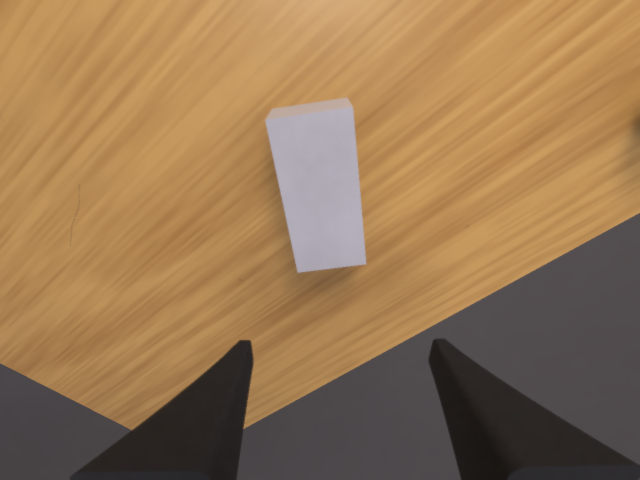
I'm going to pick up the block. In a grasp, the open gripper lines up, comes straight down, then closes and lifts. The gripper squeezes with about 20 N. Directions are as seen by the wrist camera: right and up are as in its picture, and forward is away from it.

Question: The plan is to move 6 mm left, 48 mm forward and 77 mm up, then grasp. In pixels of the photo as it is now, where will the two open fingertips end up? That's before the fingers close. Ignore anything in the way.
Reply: (258, 166) and (387, 166)

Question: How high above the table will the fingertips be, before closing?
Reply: 9 mm

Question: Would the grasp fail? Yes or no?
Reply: No

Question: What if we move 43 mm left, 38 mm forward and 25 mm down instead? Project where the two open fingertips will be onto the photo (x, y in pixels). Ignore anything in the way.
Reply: (177, 378) and (314, 376)

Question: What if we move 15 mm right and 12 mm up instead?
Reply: (294, 317) and (472, 316)
